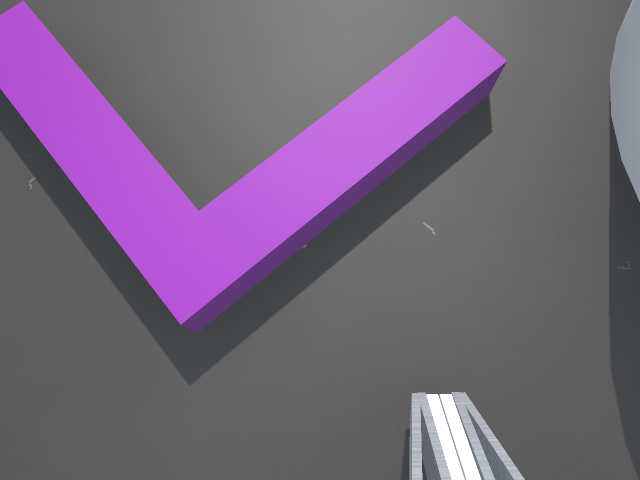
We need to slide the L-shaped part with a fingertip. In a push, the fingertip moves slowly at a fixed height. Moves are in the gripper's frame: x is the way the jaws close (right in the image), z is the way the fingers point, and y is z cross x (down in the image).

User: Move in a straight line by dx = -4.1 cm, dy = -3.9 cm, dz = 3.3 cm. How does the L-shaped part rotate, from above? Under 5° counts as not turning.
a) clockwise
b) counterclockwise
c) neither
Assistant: c

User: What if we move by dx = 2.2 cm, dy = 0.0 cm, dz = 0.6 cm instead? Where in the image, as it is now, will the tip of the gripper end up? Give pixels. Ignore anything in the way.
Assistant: (538, 384)
